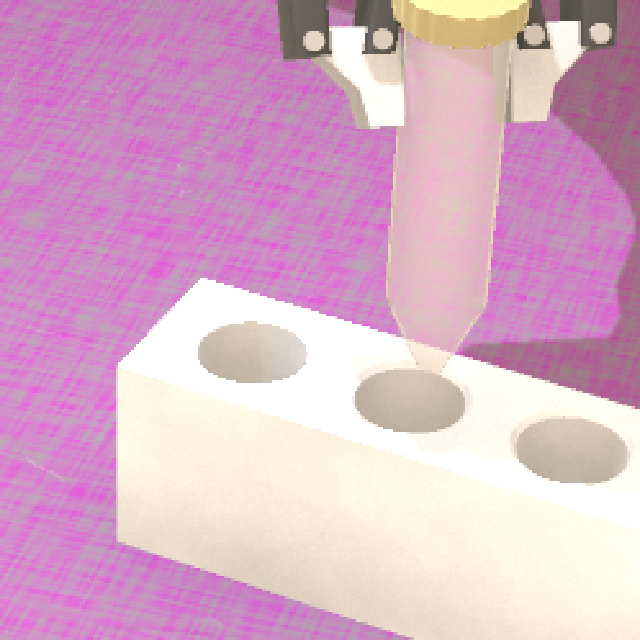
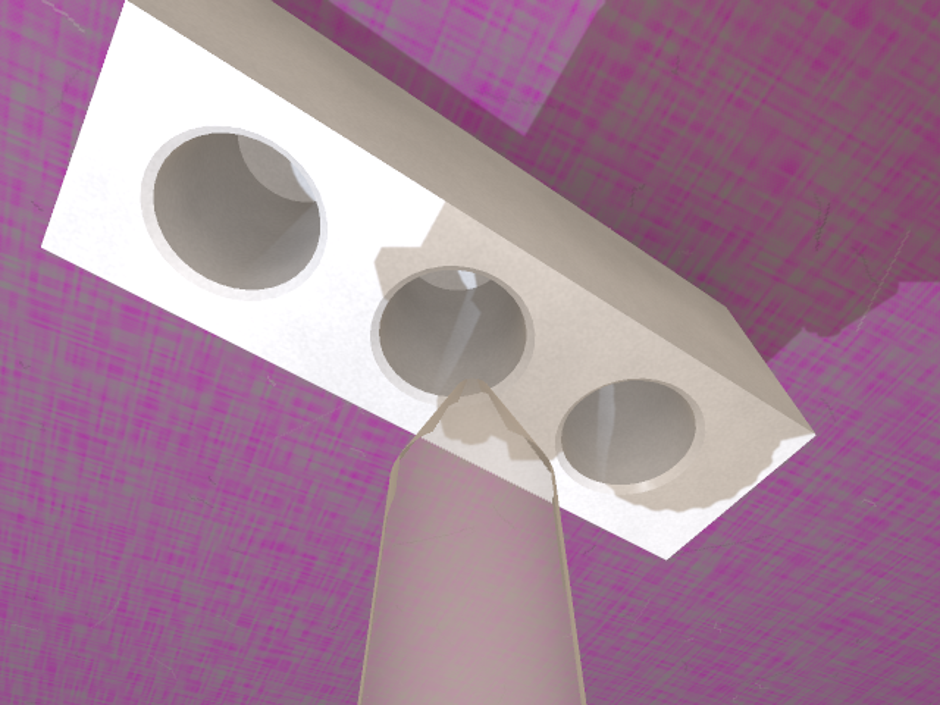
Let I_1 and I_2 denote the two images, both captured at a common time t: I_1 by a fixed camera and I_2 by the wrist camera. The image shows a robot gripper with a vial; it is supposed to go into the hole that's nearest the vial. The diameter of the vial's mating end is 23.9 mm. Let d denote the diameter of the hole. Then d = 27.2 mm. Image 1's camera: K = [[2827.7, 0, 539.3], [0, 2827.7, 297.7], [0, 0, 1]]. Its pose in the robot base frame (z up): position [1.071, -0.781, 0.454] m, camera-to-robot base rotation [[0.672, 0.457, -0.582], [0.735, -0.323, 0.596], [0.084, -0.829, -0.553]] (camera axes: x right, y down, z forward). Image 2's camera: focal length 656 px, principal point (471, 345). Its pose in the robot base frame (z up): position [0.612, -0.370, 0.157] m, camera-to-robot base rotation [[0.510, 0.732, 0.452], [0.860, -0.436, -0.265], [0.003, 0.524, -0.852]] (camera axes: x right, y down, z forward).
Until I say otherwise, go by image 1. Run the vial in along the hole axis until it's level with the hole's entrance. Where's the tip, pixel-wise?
(427, 404)
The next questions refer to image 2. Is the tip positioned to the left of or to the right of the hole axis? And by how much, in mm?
4 mm right
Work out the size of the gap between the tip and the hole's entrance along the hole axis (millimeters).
11
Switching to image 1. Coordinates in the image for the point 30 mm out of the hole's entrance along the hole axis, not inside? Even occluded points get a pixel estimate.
(417, 293)
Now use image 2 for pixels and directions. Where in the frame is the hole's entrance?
(452, 341)
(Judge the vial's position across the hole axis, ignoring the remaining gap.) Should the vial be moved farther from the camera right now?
No
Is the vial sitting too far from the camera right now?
Yes
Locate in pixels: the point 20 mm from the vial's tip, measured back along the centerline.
(472, 478)
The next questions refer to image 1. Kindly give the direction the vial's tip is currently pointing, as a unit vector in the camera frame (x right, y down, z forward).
[-0.09, 0.79, 0.60]
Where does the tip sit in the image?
(430, 366)
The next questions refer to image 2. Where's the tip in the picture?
(472, 392)
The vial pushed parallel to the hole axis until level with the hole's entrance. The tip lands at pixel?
(472, 357)
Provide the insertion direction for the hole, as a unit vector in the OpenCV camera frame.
[0.00, -0.52, 0.85]
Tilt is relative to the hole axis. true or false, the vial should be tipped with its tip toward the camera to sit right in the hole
false
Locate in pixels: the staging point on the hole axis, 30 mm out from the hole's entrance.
(448, 449)
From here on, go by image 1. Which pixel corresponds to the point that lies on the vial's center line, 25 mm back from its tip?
(437, 283)
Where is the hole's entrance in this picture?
(410, 396)
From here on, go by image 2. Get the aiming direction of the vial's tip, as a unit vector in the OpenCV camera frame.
[0.00, -0.57, 0.82]
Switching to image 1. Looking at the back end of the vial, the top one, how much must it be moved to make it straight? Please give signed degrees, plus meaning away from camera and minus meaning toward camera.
+3°
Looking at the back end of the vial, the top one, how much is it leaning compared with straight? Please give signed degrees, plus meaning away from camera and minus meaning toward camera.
-3°
